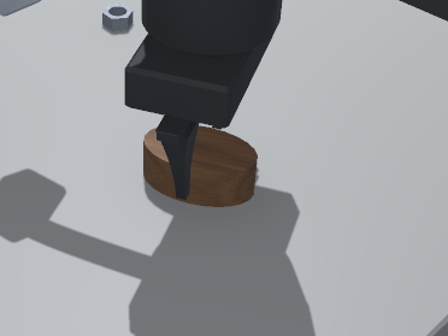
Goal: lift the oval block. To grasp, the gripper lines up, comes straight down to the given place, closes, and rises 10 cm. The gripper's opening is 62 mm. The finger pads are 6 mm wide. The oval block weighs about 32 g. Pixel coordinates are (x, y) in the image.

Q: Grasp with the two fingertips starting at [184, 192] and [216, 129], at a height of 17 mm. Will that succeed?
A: Yes
